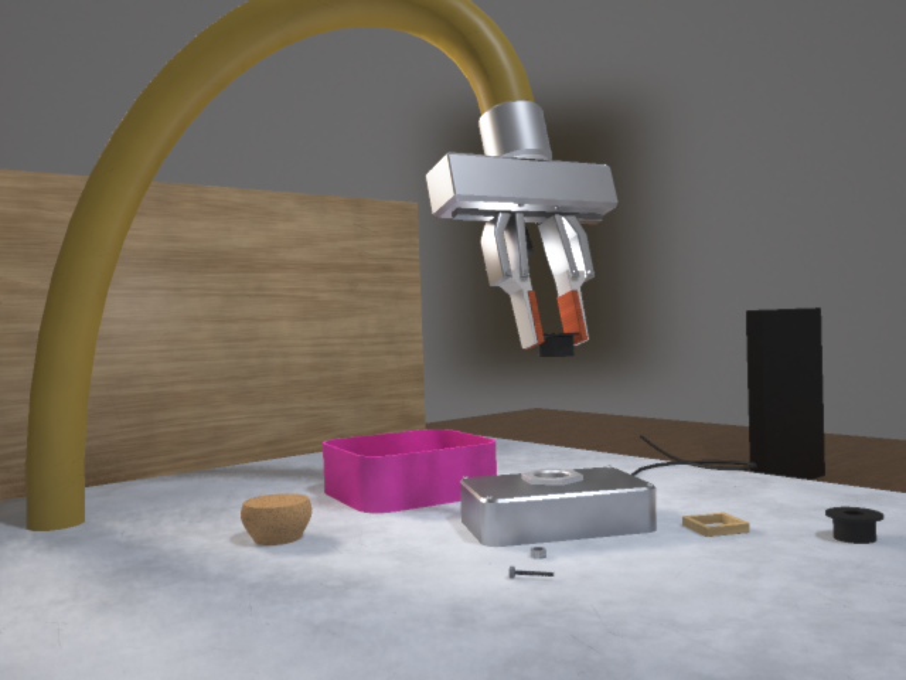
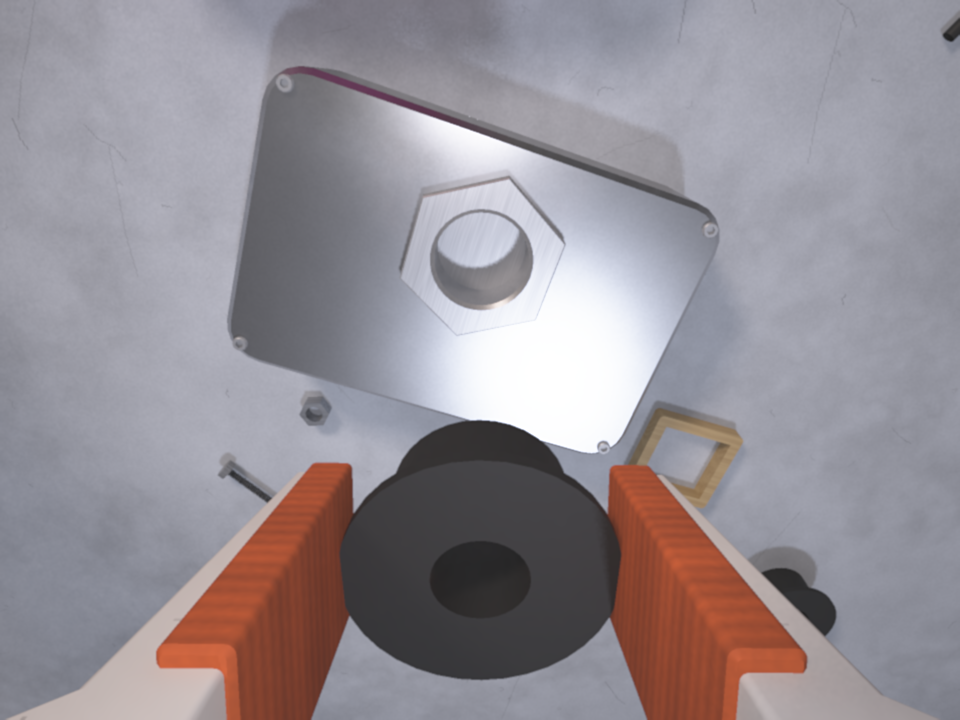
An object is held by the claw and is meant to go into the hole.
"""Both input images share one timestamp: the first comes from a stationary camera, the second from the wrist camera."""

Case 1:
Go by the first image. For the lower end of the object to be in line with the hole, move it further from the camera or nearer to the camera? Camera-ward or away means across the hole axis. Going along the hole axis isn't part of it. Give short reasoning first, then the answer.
The first image: leading end at (556, 356), hole at (551, 474)
The second image: leading end at (480, 495), hole at (481, 261)
Let g be the gap along the axis, d the offset away from the first image's camera, and s the offset to the right in the first image
s ≈ 6.5 mm
In the first image it looks 85.2 mm out along the axis: 0.98 g + 0.19 d = 85.2
In the second image it looks 34.3 mm out along the axis: 0.27 g - 0.77 d + 0.58 s = 34.3
Solving: g = 88.6 mm, d = -8.6 mm
Answer: Further
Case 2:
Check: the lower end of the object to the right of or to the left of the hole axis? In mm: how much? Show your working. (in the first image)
Leading end at (556, 356), hole at (551, 474)
Gap along the axis ≈ 88.6 mm
Pushed straight in, it lands at (560, 476)
Its miss has a component of 8.8 px to the right
Scale that way ≈ 1.36 px/mm
Offset = 8.8 / 1.36 = 6.5 mm
Answer: Right, 6.5 mm
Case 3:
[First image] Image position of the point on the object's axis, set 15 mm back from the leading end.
(555, 335)
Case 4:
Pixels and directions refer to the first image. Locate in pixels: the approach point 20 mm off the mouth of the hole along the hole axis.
(550, 447)
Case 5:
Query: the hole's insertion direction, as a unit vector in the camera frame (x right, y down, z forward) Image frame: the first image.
[0.04, 1.00, 0.03]
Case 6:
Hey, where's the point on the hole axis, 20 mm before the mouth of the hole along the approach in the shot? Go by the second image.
(481, 283)
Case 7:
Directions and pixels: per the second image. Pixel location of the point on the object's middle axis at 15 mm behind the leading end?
(480, 569)
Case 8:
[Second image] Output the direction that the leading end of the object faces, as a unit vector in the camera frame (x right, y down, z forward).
[0.00, -0.41, 0.91]
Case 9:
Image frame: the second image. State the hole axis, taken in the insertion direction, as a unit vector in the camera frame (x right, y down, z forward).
[0.00, -0.42, 0.91]
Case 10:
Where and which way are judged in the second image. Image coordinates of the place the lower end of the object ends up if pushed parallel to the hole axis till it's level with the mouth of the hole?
(480, 300)
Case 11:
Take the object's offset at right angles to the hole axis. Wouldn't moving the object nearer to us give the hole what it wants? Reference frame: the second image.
Yes
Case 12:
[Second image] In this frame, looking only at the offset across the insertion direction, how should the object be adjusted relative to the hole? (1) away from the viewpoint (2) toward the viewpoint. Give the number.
2
